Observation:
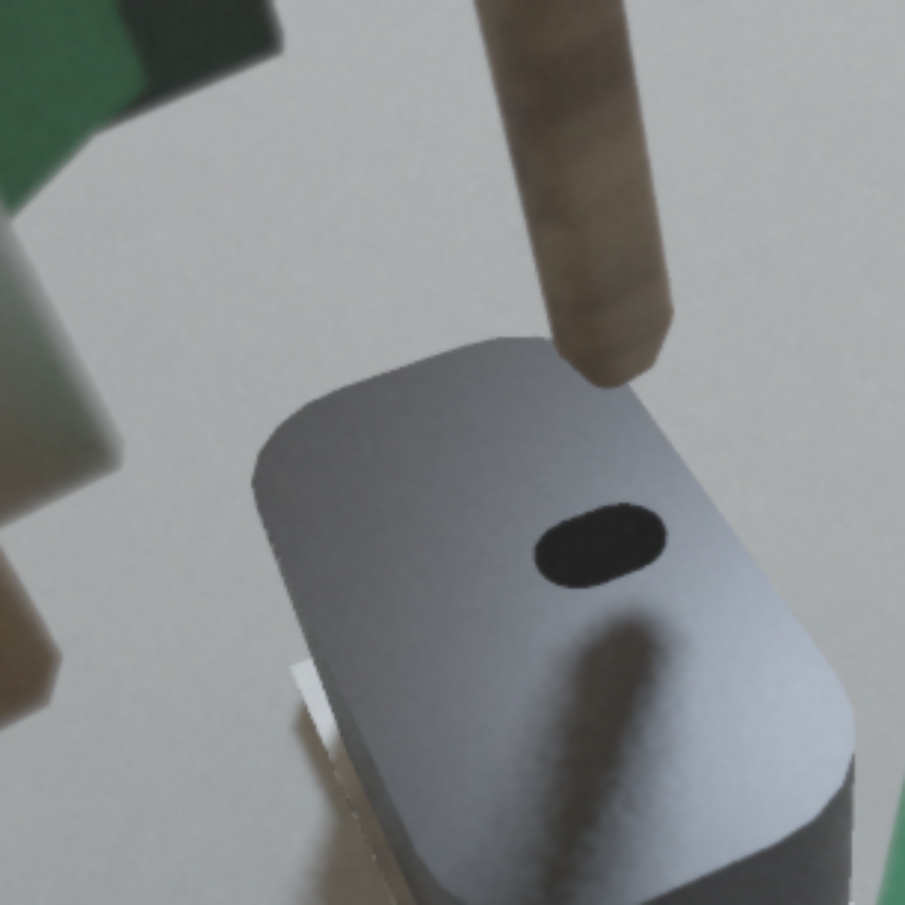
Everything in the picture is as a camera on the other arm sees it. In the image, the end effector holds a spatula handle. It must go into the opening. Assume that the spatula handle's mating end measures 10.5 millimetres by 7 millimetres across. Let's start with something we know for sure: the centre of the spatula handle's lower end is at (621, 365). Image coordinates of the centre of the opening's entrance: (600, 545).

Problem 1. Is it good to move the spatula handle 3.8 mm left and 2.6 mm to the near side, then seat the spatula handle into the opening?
Not yet. Swing the spatula handle's rear end 4° right, pivoting on its bottom. Twist it 12° clockwise, as seen from its rear end. Then make that move, and push it straight in.
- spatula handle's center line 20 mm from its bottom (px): (579, 151)
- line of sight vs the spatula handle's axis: 51°
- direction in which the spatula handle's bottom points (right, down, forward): [0.10, 0.62, 0.77]
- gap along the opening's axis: 18.0 mm
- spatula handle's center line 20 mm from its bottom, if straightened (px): (596, 152)
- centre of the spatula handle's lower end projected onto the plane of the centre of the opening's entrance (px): (639, 519)
